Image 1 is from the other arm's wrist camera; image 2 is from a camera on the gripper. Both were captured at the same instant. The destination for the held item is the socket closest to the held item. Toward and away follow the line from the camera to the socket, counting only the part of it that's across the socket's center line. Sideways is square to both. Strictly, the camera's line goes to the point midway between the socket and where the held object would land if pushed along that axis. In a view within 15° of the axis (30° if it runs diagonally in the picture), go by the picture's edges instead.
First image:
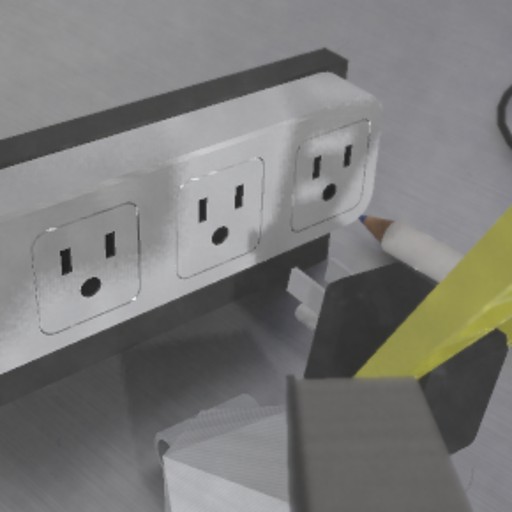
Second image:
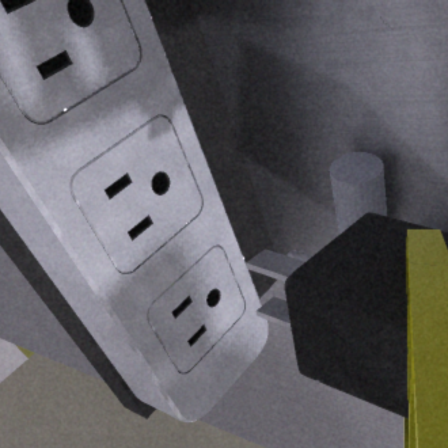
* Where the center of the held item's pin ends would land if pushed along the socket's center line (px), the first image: [203, 211]
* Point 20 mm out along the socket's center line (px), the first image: [264, 252]
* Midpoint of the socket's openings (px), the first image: [220, 218]
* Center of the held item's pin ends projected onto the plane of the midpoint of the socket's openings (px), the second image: [140, 225]
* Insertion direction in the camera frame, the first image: [-0.64, -0.48, 0.60]
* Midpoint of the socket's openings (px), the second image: [144, 196]
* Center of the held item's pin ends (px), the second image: [274, 271]
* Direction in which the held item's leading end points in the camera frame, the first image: [-0.65, -0.48, 0.60]
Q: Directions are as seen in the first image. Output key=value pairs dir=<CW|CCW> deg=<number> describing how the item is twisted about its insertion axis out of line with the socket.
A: dir=CW deg=10
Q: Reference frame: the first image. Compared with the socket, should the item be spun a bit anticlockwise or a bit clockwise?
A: anticlockwise
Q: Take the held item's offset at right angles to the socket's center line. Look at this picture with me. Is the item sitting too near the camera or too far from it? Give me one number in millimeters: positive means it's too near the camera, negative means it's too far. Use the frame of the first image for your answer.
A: +7.6 mm
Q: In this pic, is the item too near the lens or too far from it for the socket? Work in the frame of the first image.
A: Too near
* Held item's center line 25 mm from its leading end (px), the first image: [374, 344]
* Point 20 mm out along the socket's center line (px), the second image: [202, 214]
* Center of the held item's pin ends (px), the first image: [305, 290]
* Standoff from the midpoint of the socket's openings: 43.7 mm
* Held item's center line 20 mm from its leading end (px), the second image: [347, 295]
